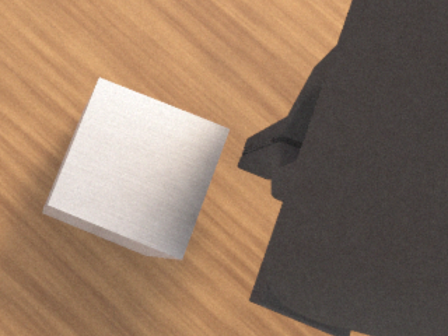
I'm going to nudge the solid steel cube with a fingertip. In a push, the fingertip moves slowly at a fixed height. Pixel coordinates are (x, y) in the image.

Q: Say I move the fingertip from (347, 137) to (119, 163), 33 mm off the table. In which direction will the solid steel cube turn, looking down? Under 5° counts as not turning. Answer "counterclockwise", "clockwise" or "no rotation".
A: counterclockwise
